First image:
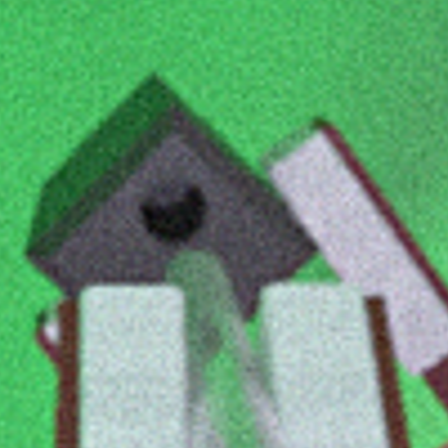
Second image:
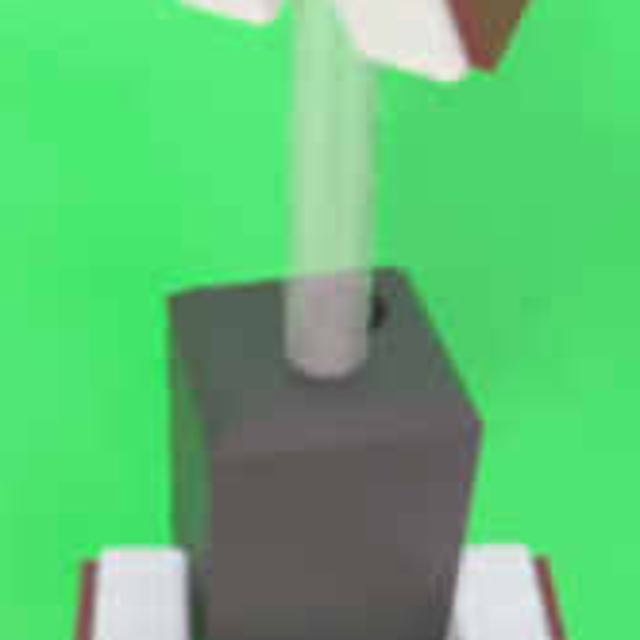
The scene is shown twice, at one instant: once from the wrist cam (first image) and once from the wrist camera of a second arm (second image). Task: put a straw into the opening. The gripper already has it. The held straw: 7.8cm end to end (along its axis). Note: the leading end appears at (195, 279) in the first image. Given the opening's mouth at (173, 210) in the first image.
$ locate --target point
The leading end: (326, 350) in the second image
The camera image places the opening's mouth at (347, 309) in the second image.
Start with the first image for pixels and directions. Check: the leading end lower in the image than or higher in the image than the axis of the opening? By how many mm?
Lower, 7.7 mm
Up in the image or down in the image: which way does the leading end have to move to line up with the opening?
Up
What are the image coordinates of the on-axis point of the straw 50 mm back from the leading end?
(230, 415)
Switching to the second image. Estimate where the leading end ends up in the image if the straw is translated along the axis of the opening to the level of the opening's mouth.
(325, 360)
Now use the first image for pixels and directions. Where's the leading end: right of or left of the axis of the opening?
Right
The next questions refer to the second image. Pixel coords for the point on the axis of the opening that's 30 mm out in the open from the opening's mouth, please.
(366, 10)
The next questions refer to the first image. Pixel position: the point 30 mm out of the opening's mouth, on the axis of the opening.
(188, 256)
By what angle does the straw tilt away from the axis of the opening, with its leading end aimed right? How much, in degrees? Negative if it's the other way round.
0
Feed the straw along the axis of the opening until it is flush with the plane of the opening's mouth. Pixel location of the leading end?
(194, 277)
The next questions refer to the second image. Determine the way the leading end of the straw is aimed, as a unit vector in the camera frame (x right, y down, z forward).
[0.02, 0.79, 0.61]
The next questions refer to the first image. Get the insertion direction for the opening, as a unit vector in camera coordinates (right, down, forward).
[0.01, 0.02, 1.00]
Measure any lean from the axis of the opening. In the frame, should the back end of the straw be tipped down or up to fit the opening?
up
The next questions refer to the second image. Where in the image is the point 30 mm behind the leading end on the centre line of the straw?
(336, 42)
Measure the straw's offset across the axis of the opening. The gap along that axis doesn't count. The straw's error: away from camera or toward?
Toward the camera.
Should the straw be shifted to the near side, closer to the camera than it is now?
No
